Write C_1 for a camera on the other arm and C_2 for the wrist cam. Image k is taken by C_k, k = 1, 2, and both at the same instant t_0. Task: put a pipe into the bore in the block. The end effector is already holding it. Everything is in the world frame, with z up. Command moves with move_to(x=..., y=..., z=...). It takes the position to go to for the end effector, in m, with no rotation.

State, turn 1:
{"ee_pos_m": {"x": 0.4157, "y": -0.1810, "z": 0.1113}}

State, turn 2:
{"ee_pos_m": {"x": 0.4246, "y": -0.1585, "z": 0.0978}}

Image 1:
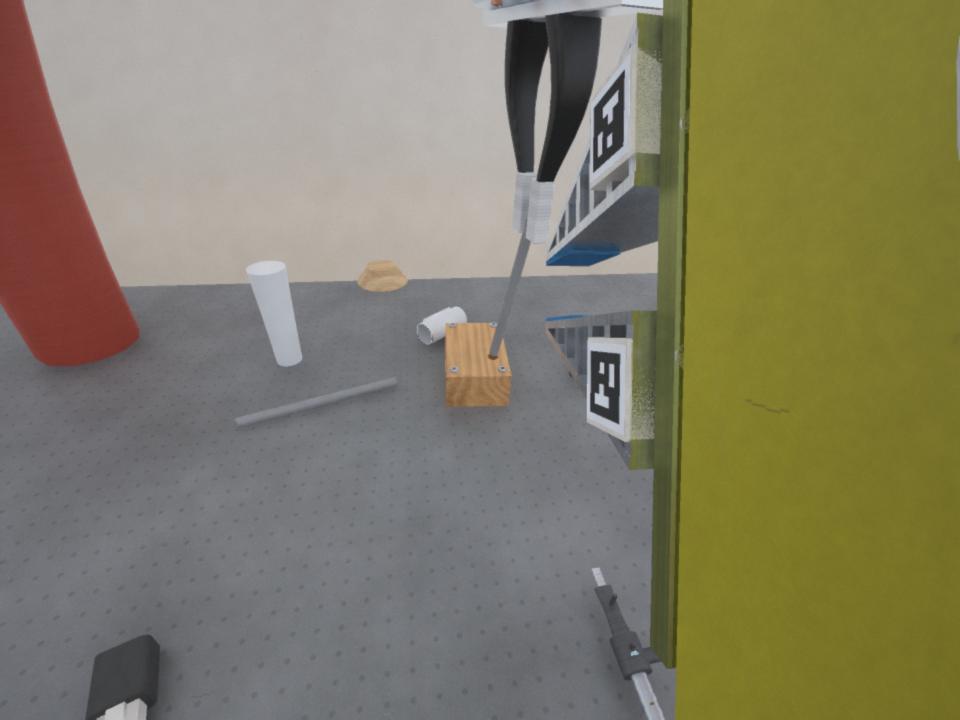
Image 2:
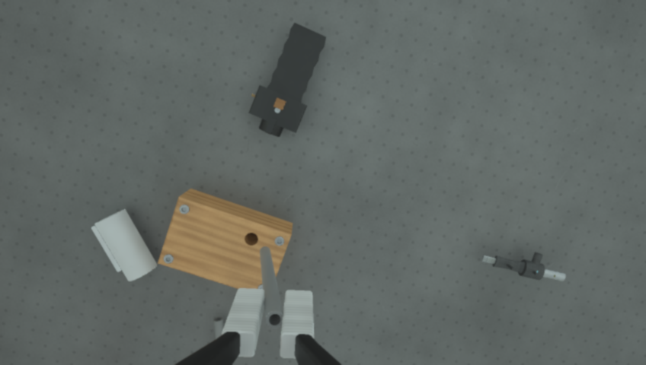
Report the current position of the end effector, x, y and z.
{"x": 0.4246, "y": -0.1585, "z": 0.0978}
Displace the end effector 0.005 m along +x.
move_to(x=0.4296, y=-0.1585, z=0.0978)
